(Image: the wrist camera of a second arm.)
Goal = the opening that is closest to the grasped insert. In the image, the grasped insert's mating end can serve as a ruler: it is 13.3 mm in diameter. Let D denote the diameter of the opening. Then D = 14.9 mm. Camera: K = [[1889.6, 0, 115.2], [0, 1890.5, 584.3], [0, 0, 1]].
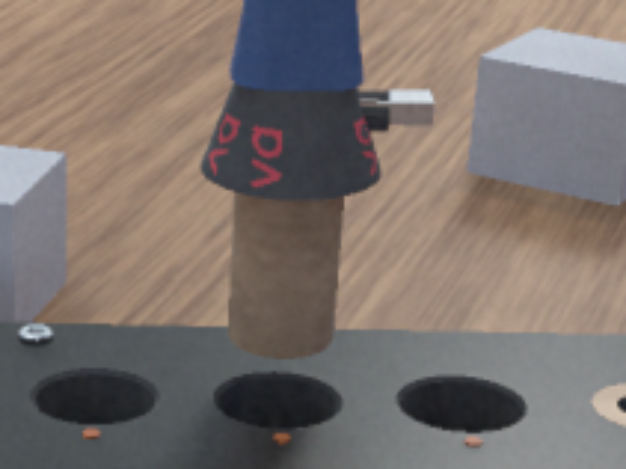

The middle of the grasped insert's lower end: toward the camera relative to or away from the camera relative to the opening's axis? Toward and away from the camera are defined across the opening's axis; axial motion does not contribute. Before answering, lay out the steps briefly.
Bottom at x=280, y=337, opening at x=277, y=399
Gap along the axis ≈ 5.6 mm
Pushed straight in, it lands at x=278, y=378
Its miss has a component of 20.9 px away from the camera
Scale that way ≈ 3.45 px/mm
Offset = 20.9 / 3.45 = 6.1 mm
Answer: Away
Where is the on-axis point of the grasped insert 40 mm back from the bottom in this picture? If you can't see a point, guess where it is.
x=299, y=15
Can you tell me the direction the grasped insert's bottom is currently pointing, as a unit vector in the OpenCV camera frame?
[-0.01, 0.85, 0.52]
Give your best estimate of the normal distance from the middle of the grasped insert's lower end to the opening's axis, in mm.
6.1 mm
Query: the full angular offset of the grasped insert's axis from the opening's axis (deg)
0°
